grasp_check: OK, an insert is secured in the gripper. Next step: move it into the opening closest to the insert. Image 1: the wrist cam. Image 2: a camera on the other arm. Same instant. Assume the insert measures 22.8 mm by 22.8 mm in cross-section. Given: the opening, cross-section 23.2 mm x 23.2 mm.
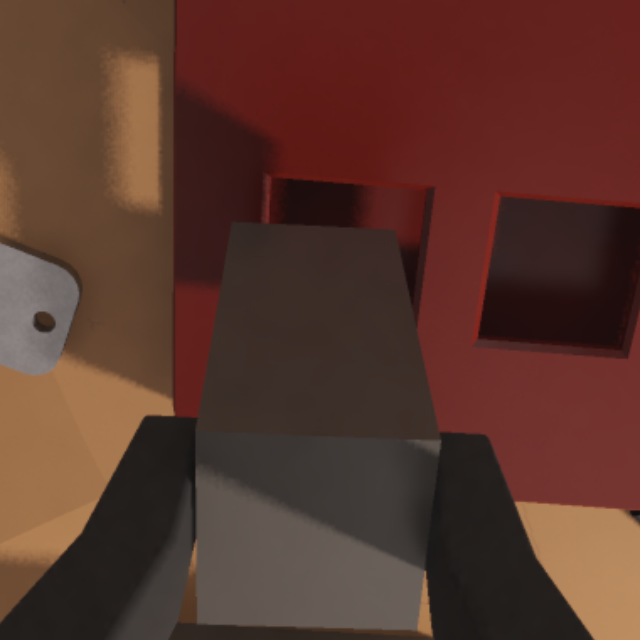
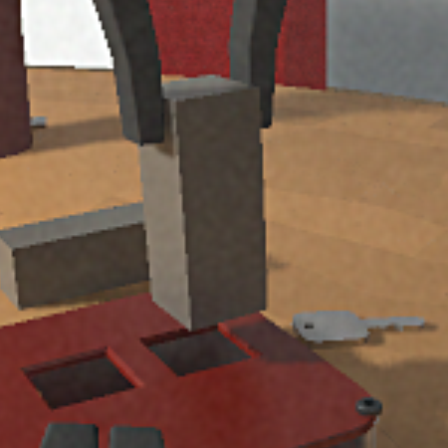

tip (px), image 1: (310, 301)
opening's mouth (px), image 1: (342, 260)
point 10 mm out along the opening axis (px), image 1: (342, 285)
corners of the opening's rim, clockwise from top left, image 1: (270, 179), (427, 192), (409, 336), (262, 324)
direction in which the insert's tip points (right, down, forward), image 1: [-0.03, -0.51, 0.86]
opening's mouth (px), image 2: (199, 346)
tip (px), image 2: (208, 304)
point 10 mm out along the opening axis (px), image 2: (198, 312)
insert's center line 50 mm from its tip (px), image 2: (197, 122)
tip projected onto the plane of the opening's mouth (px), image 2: (209, 339)
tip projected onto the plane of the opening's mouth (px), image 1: (312, 275)
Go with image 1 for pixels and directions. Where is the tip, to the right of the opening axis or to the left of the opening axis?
left
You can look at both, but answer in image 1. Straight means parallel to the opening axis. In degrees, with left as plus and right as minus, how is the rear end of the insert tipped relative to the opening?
-2°
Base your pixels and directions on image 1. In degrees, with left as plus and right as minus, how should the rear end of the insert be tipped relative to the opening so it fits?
+2°
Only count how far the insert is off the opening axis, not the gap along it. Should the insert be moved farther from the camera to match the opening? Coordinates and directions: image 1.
No
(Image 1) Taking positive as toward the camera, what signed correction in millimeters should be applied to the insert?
+2.7 mm
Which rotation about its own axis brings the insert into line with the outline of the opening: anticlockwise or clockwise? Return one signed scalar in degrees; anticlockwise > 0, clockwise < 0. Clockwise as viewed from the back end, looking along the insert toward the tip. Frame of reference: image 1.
-1
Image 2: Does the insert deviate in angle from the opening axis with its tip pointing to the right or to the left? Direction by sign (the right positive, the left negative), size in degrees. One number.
2
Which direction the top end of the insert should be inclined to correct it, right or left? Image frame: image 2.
It should be inclined to the right.
